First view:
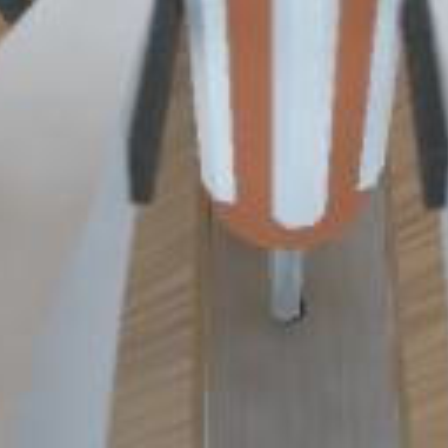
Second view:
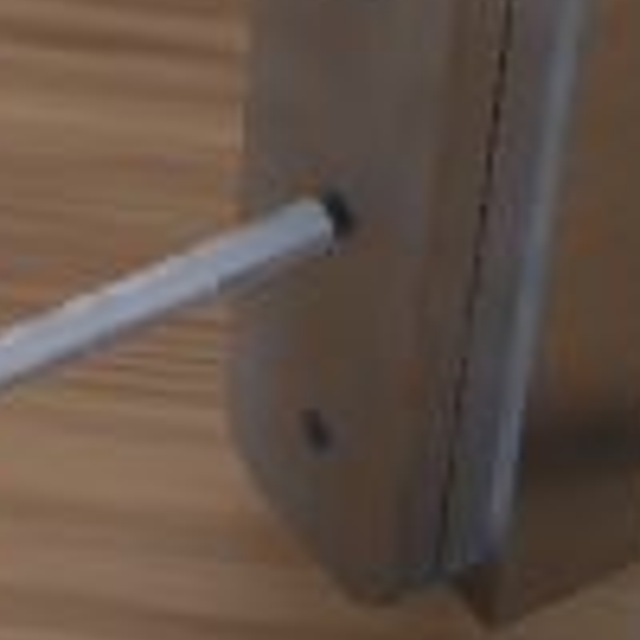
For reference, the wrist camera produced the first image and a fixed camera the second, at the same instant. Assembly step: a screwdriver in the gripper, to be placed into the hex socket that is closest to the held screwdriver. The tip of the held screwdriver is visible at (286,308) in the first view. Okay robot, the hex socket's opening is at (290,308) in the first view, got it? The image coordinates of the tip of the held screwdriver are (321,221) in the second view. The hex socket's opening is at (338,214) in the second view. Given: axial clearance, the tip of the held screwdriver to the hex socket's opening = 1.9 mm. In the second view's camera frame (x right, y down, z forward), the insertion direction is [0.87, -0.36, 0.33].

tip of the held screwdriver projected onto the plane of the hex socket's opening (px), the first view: (286,314)
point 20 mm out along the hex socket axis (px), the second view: (98,320)

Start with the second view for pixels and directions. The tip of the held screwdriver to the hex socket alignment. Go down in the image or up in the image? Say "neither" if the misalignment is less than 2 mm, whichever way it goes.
neither

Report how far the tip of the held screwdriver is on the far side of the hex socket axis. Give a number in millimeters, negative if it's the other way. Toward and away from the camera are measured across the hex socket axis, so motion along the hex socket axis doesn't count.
-1

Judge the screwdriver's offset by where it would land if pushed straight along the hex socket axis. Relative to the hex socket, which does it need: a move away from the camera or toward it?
away

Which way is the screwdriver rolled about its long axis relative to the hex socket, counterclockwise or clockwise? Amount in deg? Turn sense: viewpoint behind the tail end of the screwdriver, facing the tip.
Hard to tell from this view: probably between 17° clockwise and 12° counterclockwise. I'd look again from closer, or from another side.
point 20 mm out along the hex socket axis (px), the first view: (291,243)
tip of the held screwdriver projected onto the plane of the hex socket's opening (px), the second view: (343,211)
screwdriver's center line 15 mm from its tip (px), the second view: (141,301)
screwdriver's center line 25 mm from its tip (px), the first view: (287,223)

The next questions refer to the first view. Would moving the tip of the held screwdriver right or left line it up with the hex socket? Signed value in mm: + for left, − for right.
-1

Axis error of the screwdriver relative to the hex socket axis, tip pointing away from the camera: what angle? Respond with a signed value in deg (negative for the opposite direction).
0
